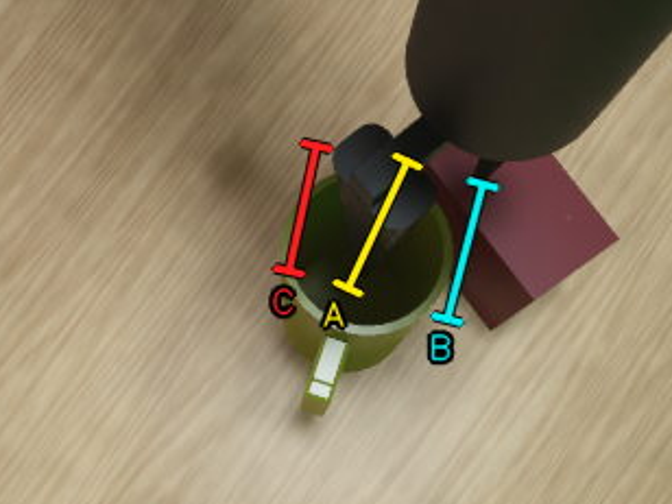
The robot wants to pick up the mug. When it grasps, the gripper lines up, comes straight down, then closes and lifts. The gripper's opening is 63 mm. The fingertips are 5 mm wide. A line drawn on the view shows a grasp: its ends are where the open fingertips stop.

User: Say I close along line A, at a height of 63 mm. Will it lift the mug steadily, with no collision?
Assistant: Yes
